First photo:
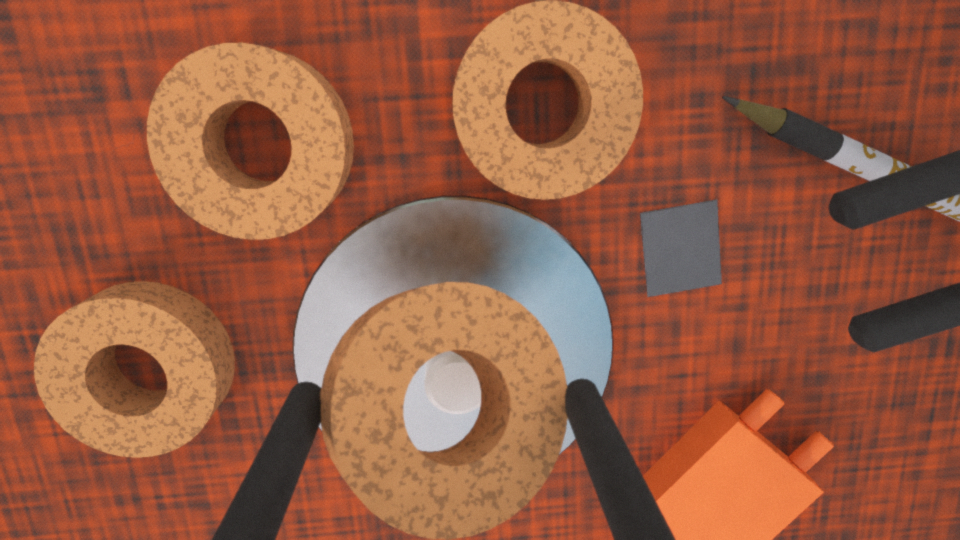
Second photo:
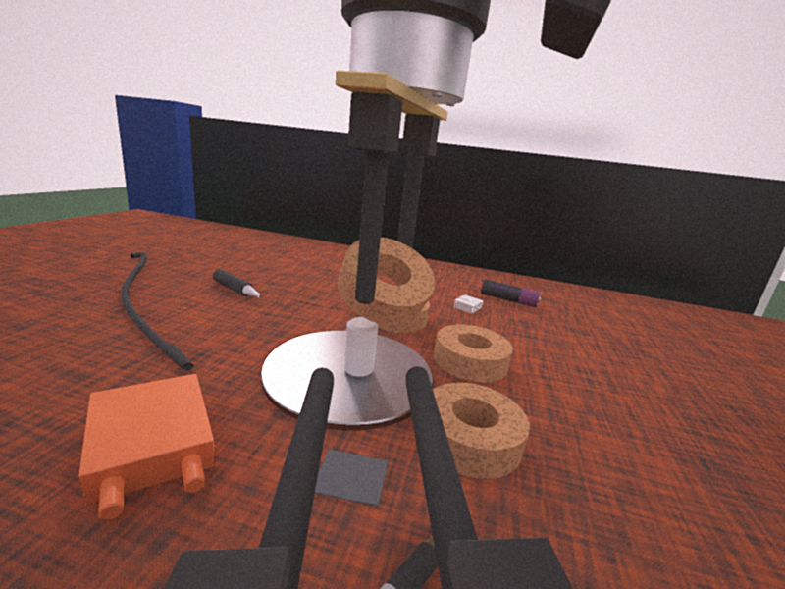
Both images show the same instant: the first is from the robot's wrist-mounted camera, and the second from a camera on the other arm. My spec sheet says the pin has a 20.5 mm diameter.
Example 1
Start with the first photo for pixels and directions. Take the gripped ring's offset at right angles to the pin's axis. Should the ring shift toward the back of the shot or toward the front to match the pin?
Toward the back

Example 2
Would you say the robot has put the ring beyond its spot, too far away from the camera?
No

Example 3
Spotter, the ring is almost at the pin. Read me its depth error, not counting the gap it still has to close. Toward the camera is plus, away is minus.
+8.5 mm

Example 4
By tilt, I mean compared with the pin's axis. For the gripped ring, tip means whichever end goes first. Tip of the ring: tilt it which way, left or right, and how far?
18.9° to the right

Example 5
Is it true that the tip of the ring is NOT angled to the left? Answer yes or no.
no

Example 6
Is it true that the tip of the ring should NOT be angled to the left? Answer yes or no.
yes

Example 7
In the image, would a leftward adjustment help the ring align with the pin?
No

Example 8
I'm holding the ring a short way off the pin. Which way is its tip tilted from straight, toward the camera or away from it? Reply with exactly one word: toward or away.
away
